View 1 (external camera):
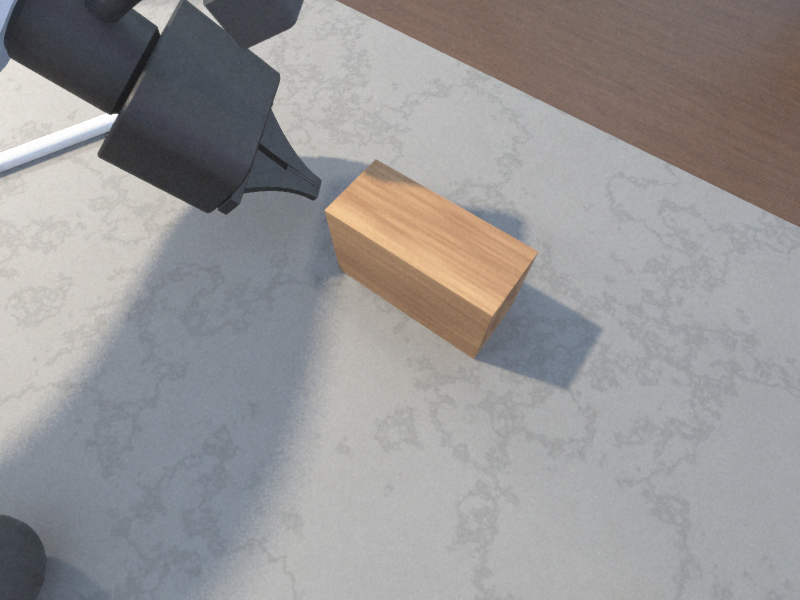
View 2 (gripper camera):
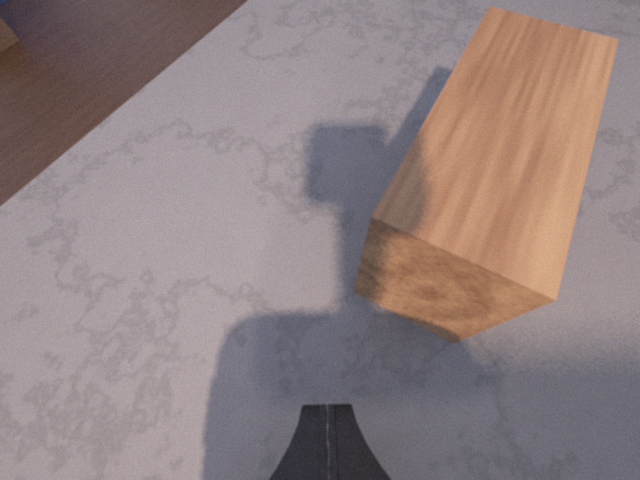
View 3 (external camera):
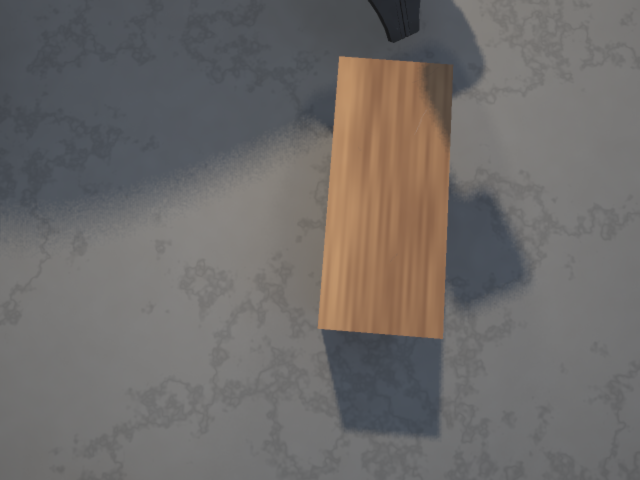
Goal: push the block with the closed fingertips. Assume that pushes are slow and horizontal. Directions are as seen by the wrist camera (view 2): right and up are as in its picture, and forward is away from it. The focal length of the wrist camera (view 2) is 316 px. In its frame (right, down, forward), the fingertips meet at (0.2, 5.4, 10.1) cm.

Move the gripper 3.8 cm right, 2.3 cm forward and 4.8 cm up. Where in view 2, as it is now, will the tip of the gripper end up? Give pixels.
(421, 255)

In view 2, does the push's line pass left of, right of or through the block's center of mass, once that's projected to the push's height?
Through it

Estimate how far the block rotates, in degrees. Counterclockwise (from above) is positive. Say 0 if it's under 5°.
0

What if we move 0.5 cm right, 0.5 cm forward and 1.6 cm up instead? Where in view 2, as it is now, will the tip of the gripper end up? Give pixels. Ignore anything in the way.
(342, 353)

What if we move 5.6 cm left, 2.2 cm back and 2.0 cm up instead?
(104, 377)

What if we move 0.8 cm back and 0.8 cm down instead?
(328, 450)
